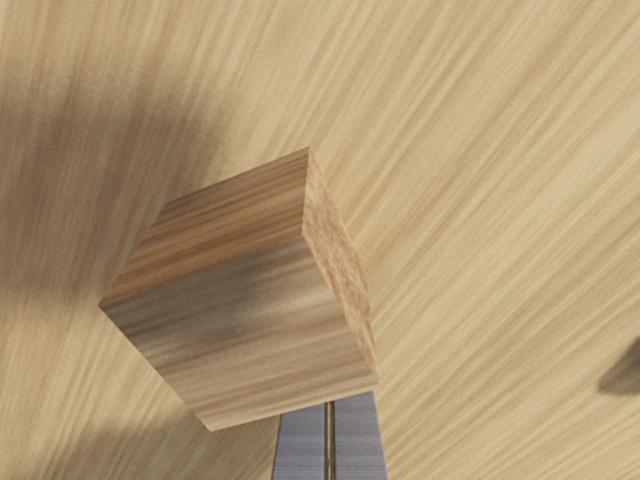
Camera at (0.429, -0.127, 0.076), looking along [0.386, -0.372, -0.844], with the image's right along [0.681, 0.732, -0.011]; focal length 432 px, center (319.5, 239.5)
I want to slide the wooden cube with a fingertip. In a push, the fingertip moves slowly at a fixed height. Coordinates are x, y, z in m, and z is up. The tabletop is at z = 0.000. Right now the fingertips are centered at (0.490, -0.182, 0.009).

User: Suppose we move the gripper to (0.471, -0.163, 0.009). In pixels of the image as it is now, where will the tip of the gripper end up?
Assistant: (336, 291)

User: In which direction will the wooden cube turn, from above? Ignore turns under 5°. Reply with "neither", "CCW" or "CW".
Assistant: CCW
